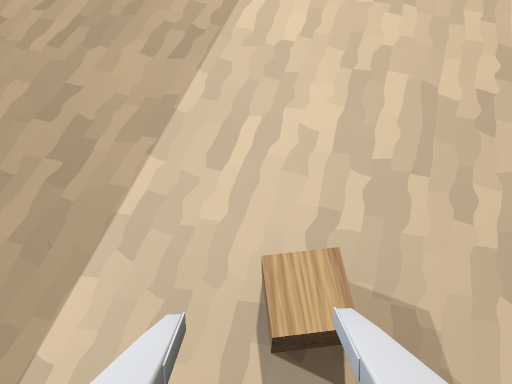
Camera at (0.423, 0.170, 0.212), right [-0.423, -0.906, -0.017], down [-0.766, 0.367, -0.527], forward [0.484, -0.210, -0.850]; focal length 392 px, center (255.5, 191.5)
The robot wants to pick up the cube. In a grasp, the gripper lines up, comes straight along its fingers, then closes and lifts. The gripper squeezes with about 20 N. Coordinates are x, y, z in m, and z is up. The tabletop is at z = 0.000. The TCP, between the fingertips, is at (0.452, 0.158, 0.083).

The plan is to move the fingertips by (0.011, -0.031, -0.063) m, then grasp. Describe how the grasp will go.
It's held firmly, and lifts cleanly.

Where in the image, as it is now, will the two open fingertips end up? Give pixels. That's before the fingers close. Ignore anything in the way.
(259, 305) and (357, 302)

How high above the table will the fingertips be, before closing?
0.020 m

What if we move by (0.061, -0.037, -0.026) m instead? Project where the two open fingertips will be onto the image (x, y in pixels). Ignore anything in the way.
(224, 181) and (324, 178)
